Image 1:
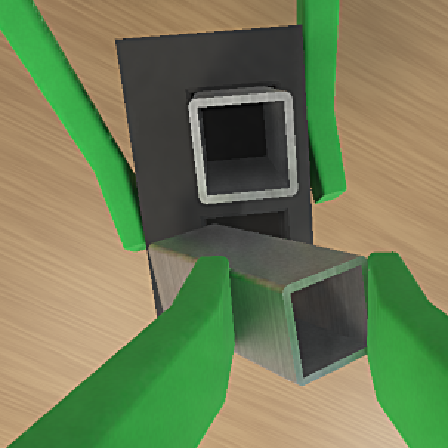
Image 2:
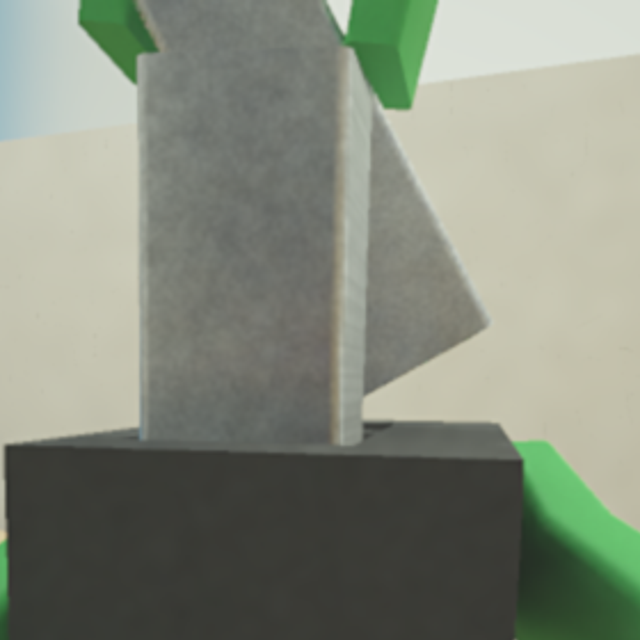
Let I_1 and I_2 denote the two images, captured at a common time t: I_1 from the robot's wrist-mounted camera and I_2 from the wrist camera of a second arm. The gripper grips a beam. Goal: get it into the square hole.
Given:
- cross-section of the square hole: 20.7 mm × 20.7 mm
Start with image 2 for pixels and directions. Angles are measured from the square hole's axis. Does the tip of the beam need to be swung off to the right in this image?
No.
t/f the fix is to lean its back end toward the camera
true
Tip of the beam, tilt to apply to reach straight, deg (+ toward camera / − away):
-2°
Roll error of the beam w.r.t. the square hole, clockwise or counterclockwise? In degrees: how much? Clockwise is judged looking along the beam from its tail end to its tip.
counterclockwise, 5°
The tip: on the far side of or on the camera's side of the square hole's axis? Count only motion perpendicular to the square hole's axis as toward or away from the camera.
camera's side
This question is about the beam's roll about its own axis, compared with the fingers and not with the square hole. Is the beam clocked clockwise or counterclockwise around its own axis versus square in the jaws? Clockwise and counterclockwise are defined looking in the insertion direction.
counterclockwise
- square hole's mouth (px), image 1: (248, 254)
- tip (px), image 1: (192, 271)
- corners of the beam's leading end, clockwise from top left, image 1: (147, 244), (218, 222), (232, 295), (165, 321)
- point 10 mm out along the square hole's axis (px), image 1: (250, 265)
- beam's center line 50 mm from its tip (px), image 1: (316, 315)
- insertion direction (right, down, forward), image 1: [-0.09, -0.37, 0.93]
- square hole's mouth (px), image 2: (304, 424)
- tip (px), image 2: (418, 366)
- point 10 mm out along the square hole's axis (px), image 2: (306, 348)
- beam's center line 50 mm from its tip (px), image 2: (232, 15)
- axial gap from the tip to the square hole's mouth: 8 mm
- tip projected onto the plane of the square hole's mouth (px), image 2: (415, 427)
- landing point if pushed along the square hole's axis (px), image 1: (192, 263)
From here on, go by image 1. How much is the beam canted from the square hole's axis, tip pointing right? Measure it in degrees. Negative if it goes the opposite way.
-30
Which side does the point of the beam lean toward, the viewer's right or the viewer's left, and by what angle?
The viewer's left, 30°
